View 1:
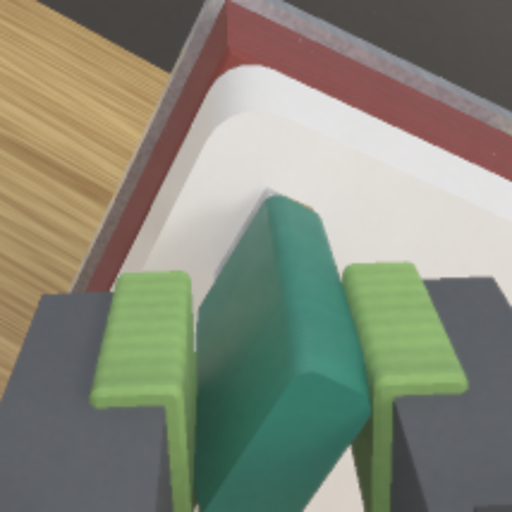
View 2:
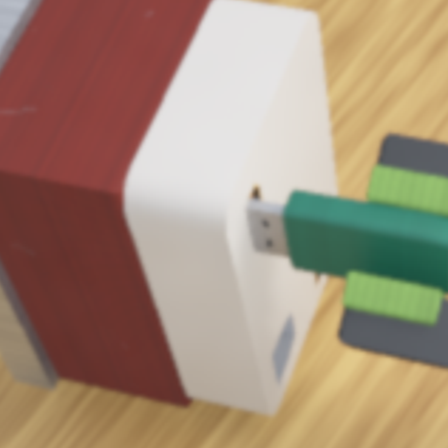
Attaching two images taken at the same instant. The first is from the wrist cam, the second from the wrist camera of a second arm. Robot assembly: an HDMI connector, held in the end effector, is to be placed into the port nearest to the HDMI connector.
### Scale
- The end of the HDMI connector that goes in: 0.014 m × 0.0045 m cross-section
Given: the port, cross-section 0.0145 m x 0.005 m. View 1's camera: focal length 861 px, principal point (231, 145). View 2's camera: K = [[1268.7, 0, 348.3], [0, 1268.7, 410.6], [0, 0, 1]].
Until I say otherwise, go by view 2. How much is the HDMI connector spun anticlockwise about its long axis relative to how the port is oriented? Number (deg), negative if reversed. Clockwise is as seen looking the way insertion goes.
-3
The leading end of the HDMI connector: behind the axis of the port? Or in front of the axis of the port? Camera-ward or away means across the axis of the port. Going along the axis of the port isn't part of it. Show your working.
View 2: leading end at (252, 222), port at (257, 210)
View 1: leading end at (254, 237), port at (279, 254)
Let g be the gap along the axis, d the offset away from view 2's camera, and s the offset downward in view 2
s ≈ 2.7 mm
In view 2 it looks -0.6 mm out along the axis: 0.96 g + 0.3 d = -0.6
In view 1 it looks -2.7 mm out along the axis: 0.46 g + 0.89 d + 0.03 s = -2.7
Solving: g = 0.4 mm, d = -3.3 mm
=> in front
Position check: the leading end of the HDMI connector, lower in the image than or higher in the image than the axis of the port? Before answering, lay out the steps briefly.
Leading end at (252, 222), port at (257, 210)
Gap along the axis ≈ 0.4 mm
Pushed straight in, it lands at (250, 222)
Its miss has a component of 12.7 px toward the bottom of the picture
Scale that way ≈ 4.66 px/mm
Offset = 12.7 / 4.66 = 2.7 mm
=> lower
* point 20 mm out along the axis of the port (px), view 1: (290, 338)
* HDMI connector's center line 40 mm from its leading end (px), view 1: (278, 429)
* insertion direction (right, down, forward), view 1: [-0.01, -0.34, 0.94]
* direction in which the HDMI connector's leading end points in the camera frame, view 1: [-0.03, -0.31, 0.95]
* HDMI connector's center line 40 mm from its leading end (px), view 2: (432, 254)
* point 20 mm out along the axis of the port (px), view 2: (345, 228)
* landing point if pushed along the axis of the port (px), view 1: (254, 236)
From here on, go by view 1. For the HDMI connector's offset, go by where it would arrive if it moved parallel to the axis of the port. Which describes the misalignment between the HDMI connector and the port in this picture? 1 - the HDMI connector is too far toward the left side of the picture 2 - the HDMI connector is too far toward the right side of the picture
1
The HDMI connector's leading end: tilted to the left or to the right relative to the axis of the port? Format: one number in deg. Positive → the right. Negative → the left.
-1
